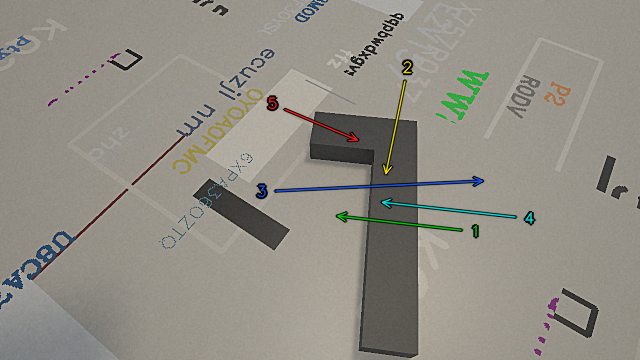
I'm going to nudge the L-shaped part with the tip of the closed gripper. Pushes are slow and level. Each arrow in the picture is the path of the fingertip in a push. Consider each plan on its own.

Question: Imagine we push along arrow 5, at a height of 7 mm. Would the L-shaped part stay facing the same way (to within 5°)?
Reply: No.

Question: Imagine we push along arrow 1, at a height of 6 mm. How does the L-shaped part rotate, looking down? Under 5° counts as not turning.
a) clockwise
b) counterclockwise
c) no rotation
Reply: a
